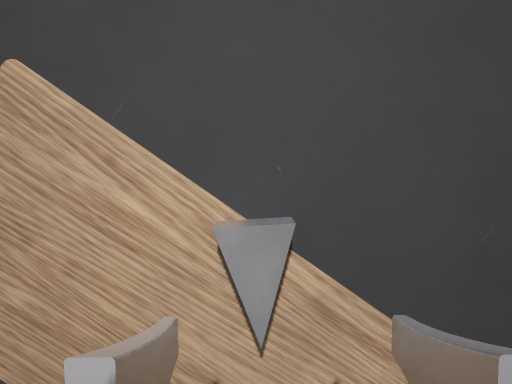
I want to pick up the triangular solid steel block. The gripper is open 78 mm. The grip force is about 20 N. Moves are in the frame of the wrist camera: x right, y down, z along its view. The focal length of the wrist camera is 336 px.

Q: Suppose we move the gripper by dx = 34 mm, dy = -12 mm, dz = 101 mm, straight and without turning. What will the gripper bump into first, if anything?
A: The triangular solid steel block

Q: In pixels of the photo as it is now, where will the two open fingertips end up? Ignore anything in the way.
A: (264, 252) and (381, 251)
